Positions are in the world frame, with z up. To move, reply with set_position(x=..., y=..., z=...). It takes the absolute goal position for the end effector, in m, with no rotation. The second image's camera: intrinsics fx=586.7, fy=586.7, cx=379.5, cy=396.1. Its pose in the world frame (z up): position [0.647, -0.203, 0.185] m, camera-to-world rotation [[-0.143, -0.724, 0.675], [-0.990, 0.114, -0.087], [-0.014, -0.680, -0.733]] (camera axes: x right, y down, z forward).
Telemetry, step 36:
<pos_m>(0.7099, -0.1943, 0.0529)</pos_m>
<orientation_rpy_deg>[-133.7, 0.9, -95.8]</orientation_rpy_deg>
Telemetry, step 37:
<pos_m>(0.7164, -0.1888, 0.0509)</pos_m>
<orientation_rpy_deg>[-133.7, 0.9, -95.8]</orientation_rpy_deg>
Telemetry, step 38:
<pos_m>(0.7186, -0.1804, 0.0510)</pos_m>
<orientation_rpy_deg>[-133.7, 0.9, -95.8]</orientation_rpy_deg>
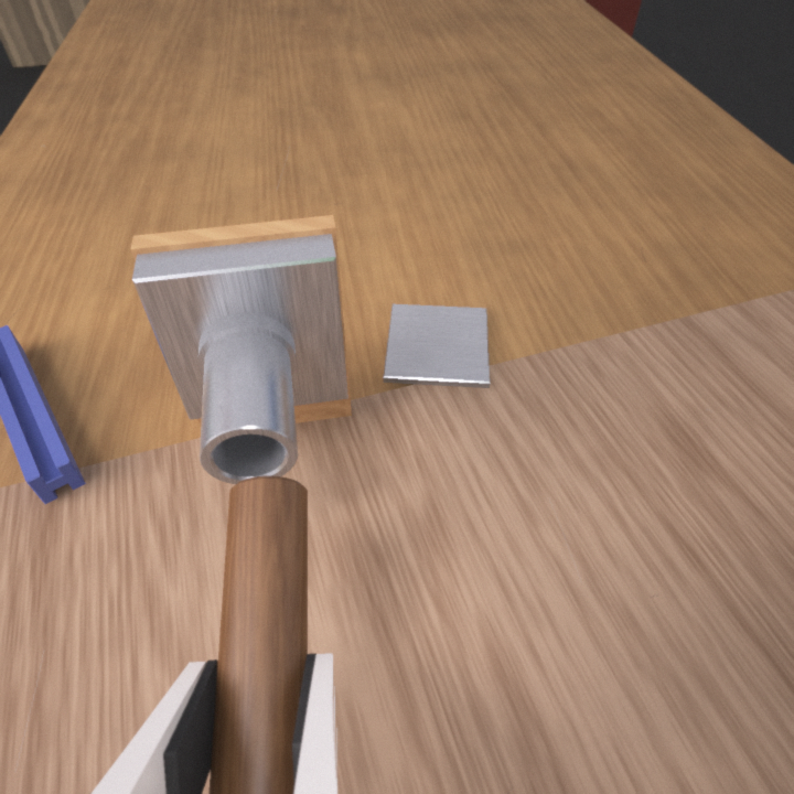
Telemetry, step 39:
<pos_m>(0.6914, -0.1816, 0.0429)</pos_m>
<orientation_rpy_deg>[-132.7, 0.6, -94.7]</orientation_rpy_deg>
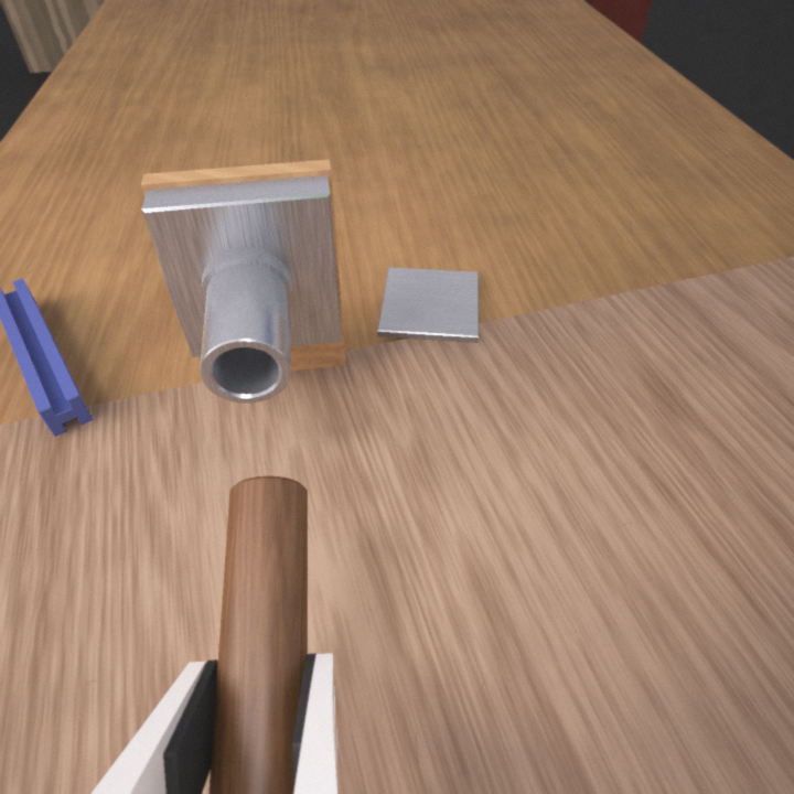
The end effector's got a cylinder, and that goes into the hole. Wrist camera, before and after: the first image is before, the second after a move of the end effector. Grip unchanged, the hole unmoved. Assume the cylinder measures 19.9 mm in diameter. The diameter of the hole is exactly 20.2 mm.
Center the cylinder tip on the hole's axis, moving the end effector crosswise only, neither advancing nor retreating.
set_position(x=0.6914, y=-0.1754, z=0.0440)
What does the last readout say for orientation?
[-132.7, 0.6, -94.7]
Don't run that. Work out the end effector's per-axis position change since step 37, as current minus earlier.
(-0.0250, 0.0072, -0.0080)
